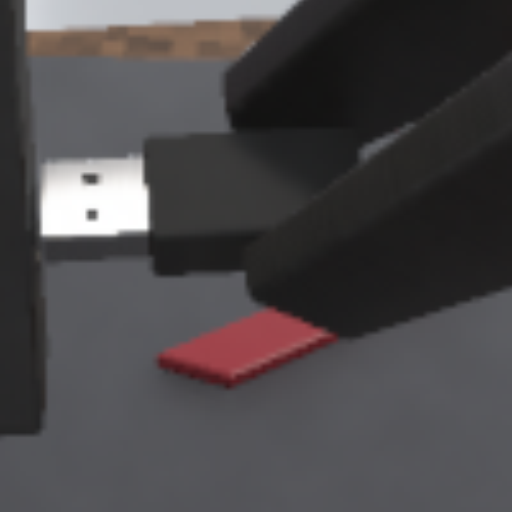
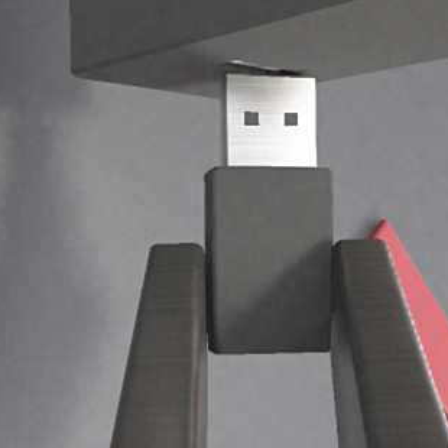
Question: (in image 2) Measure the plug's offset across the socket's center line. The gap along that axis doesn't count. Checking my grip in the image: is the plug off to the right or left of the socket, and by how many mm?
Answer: Right, 1 mm
